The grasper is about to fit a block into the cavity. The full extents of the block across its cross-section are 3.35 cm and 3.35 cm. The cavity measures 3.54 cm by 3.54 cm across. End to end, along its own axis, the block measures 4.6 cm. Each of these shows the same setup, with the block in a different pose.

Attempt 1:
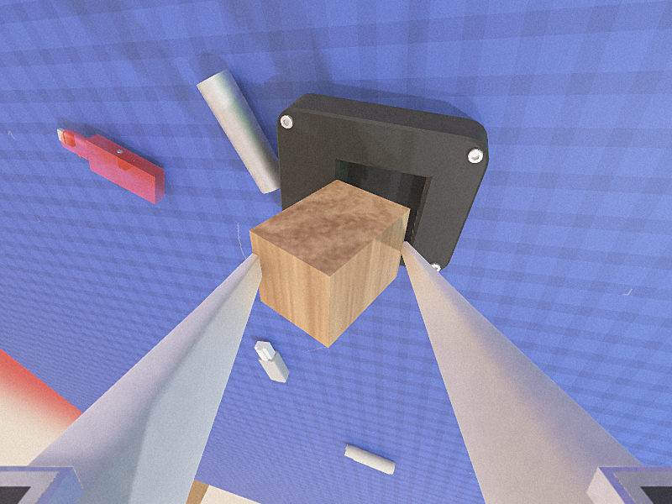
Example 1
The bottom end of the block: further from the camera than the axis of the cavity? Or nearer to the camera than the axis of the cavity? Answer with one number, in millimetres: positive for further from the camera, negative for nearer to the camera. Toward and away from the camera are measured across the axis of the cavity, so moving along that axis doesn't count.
3.7

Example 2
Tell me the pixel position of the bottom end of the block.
(367, 228)

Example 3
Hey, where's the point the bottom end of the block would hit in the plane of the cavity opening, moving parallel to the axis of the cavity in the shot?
(373, 213)

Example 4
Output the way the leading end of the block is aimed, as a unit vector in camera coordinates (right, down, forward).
[0.62, -0.49, 0.61]

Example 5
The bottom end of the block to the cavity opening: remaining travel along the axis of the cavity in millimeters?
11.3 mm

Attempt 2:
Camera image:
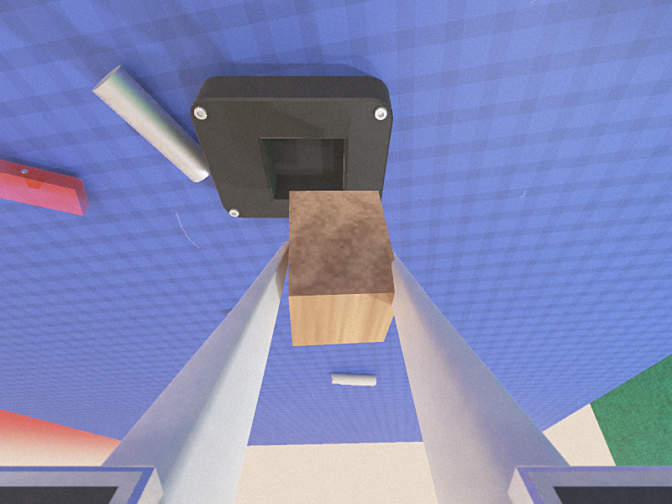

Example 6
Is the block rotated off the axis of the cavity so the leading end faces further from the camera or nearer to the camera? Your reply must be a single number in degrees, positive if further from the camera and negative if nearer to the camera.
2

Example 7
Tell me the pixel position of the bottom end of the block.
(331, 222)

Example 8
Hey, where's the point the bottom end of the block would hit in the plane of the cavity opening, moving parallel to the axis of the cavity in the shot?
(332, 174)

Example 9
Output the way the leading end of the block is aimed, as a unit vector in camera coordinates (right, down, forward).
[-0.08, -0.78, 0.63]

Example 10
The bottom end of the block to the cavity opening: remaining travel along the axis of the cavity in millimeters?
30.2 mm

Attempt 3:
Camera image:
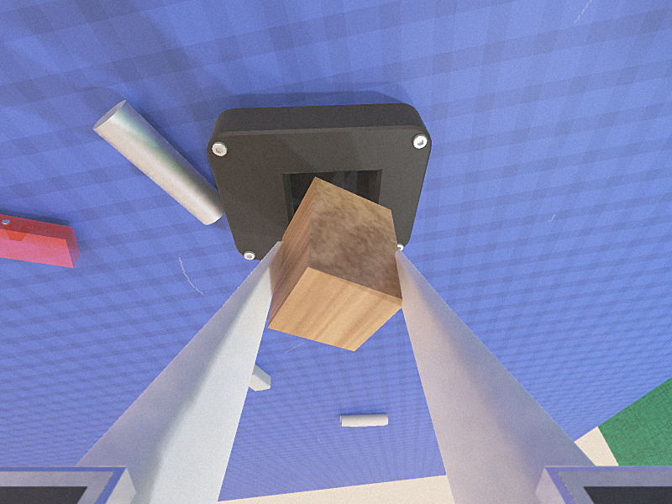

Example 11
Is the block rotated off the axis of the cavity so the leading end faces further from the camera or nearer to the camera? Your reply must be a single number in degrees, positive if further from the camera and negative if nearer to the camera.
4

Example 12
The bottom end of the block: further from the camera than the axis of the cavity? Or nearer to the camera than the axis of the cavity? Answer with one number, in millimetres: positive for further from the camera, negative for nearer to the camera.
2.6

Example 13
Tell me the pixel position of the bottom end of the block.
(334, 223)

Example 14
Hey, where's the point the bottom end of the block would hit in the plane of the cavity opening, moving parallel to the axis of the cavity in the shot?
(333, 213)

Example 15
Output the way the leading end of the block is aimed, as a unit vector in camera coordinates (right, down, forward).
[0.00, -0.70, 0.71]

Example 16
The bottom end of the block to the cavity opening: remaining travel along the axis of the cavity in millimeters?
6.2 mm

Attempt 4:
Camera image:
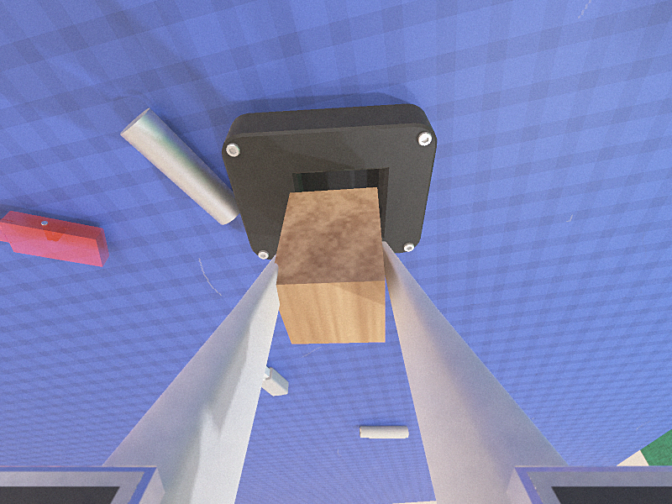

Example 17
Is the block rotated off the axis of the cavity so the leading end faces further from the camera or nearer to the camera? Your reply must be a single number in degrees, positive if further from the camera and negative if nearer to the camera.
0

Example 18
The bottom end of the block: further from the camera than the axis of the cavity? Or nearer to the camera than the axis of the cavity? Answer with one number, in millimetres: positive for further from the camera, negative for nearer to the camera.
0.3

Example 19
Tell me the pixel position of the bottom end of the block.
(337, 223)

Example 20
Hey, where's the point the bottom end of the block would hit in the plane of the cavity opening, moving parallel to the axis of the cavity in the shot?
(336, 209)

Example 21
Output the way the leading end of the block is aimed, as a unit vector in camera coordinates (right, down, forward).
[0.04, -0.71, 0.70]

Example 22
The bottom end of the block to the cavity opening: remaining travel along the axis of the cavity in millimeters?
9.6 mm

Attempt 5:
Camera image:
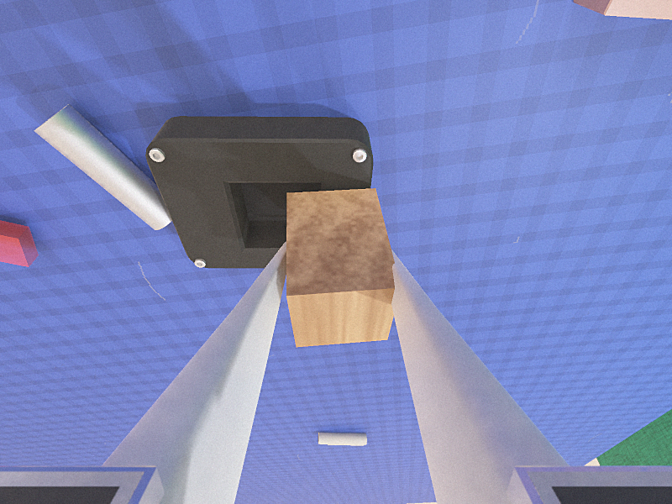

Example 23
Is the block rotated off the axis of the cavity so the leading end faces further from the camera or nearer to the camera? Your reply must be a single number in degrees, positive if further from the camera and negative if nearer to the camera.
-3

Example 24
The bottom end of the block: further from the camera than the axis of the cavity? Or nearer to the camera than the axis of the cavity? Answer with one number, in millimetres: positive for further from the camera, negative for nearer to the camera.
-2.8

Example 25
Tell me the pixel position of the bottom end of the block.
(331, 222)

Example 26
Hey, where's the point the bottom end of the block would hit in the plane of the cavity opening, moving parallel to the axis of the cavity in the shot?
(331, 218)

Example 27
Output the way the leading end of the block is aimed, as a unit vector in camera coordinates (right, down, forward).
[-0.09, -0.76, 0.64]

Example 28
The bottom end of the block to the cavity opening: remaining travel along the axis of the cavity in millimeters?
2.3 mm

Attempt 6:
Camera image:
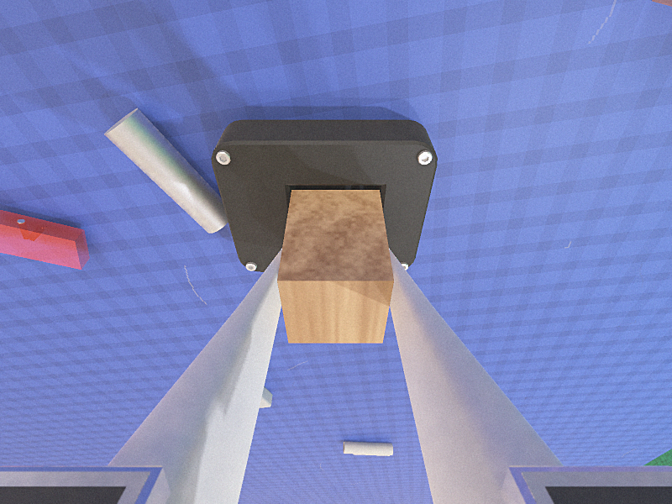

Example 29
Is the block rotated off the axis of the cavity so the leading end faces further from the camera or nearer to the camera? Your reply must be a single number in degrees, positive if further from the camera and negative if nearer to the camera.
0

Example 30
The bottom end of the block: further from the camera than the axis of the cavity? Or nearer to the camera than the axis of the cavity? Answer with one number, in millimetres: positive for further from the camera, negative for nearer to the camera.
0.0

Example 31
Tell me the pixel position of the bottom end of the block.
(335, 223)

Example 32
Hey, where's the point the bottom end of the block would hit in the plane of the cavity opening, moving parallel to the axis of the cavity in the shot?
(335, 223)

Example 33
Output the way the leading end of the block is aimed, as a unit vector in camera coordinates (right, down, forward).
[0.00, -0.70, 0.71]

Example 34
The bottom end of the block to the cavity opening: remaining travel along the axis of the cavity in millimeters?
0.2 mm

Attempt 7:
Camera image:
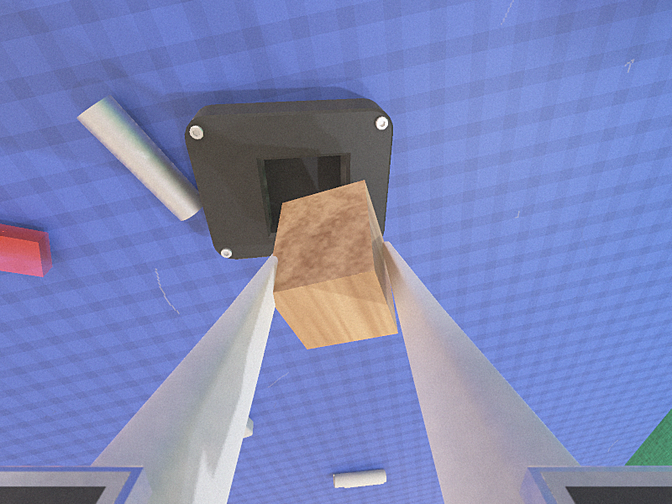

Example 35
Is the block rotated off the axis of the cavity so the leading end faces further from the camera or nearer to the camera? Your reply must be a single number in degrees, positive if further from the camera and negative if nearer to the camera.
-7

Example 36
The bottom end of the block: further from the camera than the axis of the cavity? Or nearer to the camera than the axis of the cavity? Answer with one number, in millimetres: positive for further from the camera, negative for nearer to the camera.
6.6

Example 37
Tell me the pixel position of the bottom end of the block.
(336, 223)

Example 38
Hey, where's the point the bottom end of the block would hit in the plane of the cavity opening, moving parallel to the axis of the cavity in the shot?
(331, 206)

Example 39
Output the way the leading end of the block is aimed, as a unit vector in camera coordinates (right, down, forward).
[0.00, -0.70, 0.71]

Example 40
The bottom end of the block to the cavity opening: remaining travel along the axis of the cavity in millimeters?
15.7 mm

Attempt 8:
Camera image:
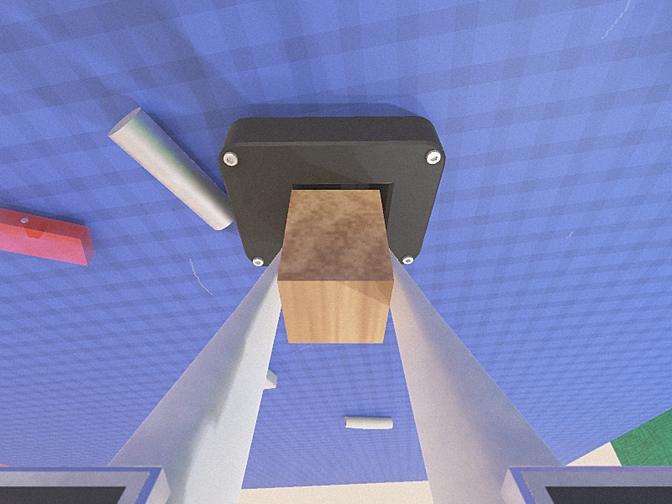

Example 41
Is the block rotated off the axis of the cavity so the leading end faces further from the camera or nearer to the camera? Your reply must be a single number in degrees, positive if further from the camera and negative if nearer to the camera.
4

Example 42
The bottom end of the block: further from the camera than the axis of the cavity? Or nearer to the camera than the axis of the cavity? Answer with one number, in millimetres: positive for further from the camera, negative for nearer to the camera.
0.2

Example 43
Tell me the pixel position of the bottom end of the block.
(335, 223)

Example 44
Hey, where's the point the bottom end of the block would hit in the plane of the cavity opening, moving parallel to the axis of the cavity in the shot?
(335, 221)

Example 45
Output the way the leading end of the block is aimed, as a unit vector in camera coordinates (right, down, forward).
[0.00, -0.70, 0.71]

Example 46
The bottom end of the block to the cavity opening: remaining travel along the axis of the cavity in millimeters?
1.7 mm
